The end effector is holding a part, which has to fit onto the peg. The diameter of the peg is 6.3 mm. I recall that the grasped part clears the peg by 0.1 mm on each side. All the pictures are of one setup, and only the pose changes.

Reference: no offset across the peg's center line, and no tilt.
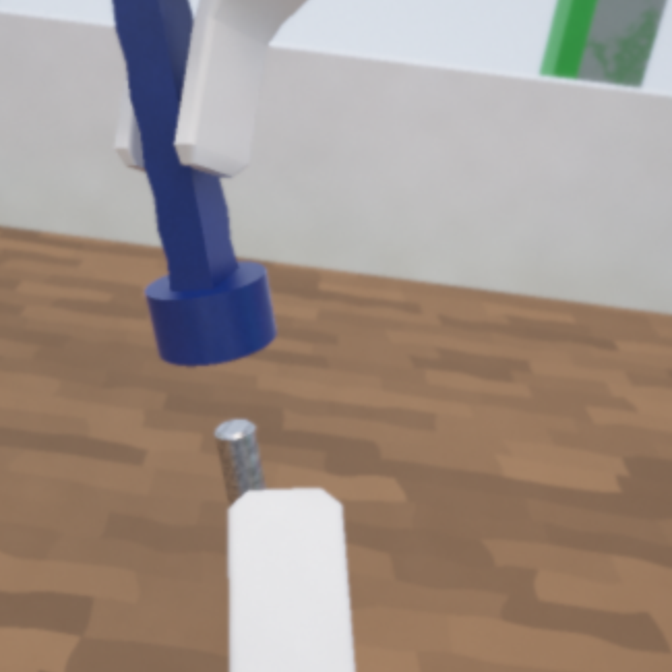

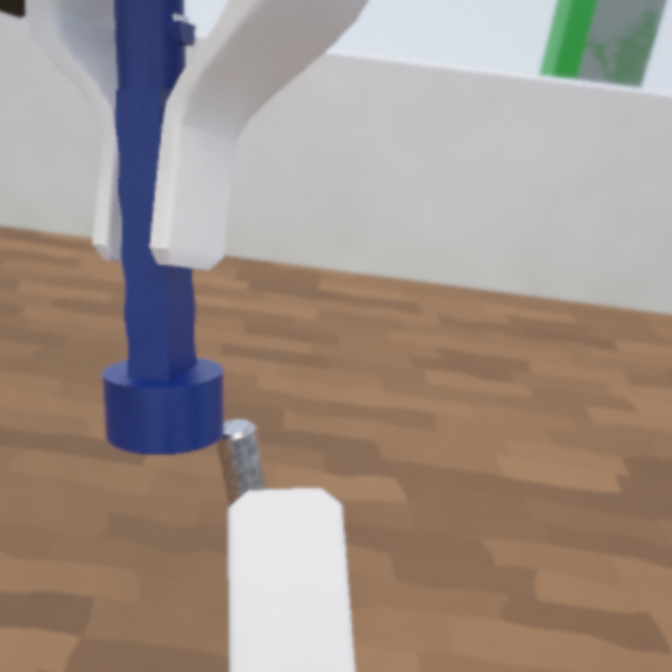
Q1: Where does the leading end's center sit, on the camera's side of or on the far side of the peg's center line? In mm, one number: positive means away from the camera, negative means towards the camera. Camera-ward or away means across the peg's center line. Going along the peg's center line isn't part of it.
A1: -1

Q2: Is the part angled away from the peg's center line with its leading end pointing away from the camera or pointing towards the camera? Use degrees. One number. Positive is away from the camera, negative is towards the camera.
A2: -4

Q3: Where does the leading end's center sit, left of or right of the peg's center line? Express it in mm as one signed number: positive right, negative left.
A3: -10

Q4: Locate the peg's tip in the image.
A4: (234,426)

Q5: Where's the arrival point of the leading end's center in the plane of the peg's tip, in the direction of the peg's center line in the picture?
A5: (167,445)

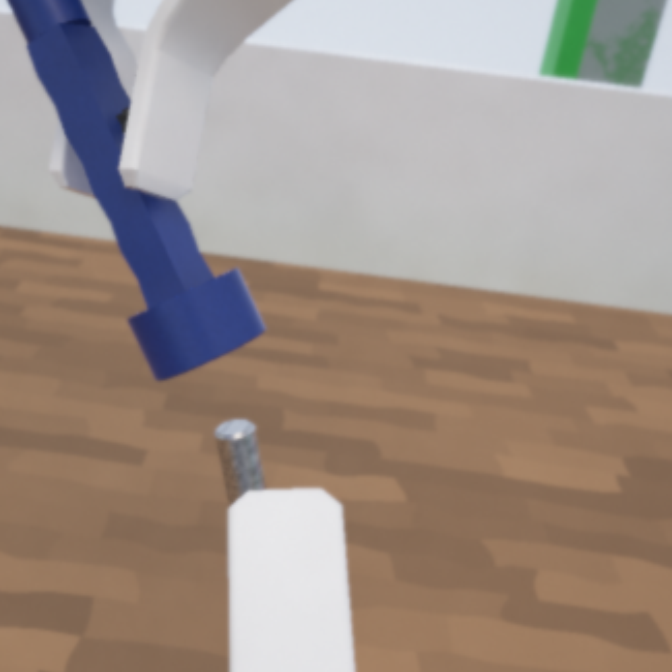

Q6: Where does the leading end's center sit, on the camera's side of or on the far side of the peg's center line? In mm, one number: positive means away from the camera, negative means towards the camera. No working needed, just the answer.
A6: -2

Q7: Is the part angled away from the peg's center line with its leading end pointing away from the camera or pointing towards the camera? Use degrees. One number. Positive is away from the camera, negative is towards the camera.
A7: -15

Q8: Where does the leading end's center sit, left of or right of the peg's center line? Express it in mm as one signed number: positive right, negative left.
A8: -1

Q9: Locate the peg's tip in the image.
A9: (234,426)

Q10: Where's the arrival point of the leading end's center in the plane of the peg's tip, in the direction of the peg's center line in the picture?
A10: (227,435)

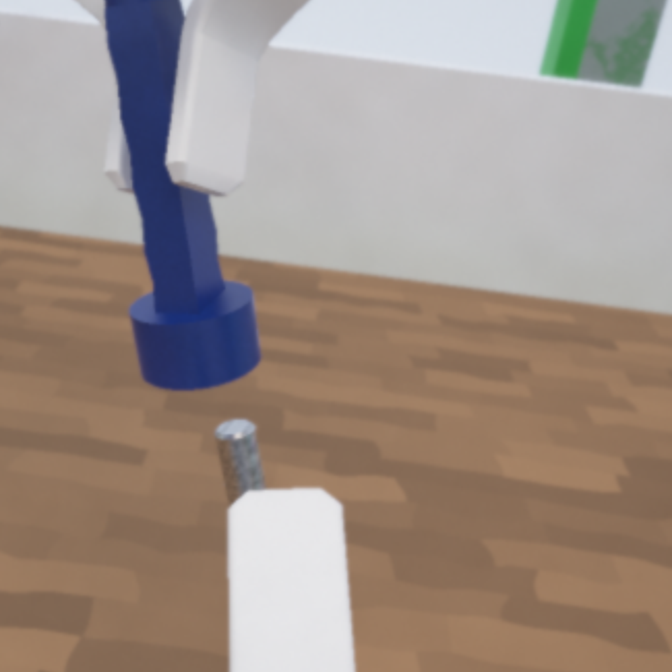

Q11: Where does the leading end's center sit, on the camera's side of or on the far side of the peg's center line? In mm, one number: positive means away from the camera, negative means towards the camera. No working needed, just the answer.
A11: -2

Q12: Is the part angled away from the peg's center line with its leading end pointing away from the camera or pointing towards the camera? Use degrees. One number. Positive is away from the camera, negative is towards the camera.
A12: 3

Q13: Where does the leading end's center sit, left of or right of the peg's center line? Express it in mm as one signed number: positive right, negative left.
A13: -3

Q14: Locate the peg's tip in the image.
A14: (234,426)

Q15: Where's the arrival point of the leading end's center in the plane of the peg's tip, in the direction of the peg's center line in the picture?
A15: (215,437)

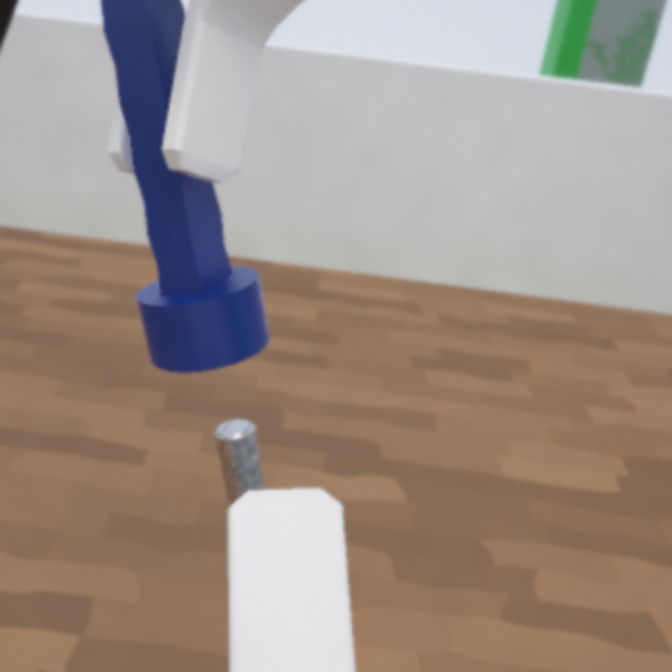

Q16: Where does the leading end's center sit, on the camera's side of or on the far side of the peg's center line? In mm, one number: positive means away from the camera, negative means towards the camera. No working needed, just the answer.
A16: -1

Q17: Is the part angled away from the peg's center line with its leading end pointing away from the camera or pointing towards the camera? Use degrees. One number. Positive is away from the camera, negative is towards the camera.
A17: 0

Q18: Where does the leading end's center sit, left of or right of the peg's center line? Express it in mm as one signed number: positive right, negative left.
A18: -1

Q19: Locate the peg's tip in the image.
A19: (234,426)

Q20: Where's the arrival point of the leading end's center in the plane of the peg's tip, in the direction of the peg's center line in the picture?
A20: (226,432)

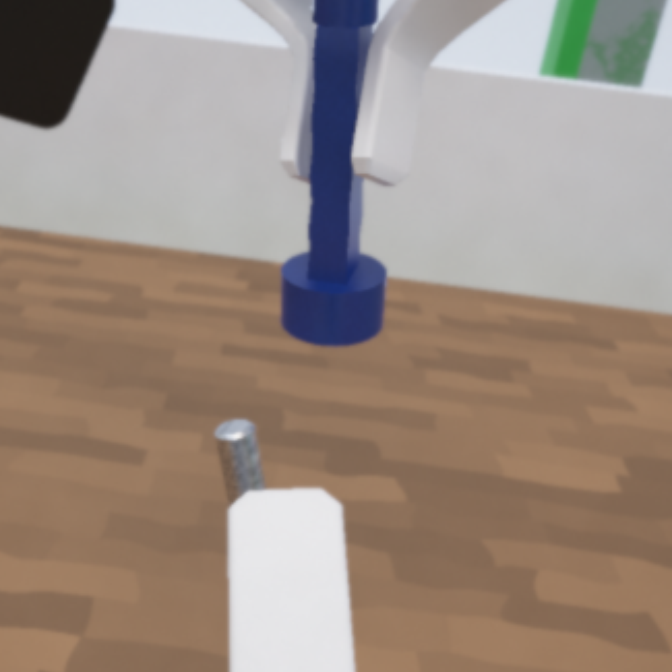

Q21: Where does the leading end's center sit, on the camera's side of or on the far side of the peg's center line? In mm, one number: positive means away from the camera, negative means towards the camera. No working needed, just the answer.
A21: 23

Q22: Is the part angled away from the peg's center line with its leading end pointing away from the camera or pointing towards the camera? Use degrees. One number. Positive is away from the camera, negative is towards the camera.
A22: 10

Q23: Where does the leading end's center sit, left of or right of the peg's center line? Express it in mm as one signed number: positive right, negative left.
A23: 18

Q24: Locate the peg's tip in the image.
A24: (234,426)

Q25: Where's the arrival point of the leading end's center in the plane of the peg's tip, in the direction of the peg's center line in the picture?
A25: (336,355)

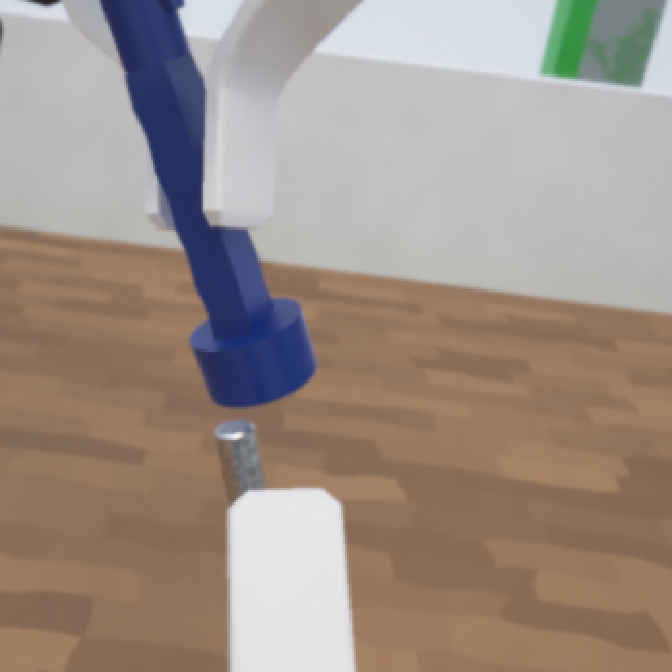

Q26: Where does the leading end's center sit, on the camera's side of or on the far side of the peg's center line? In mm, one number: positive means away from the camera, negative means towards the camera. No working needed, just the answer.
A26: 5

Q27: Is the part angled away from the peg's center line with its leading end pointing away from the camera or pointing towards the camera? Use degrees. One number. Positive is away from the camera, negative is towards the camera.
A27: 3

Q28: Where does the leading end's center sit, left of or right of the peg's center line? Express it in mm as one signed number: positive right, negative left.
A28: 6

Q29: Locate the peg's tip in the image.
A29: (234,426)

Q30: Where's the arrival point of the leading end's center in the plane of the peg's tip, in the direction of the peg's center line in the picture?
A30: (268,407)

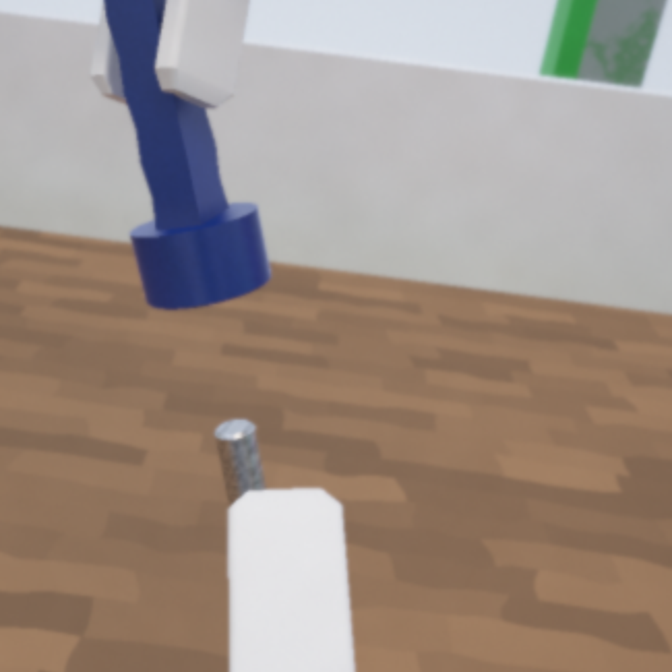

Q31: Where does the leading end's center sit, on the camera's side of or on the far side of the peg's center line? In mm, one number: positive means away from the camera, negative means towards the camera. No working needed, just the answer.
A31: -5

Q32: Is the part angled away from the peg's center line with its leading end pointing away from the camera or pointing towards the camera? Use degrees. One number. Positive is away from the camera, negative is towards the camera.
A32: -2

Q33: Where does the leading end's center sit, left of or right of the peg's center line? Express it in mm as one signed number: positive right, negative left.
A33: 0

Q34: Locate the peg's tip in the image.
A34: (234,426)

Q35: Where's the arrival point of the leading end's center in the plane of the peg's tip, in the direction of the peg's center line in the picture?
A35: (238,440)
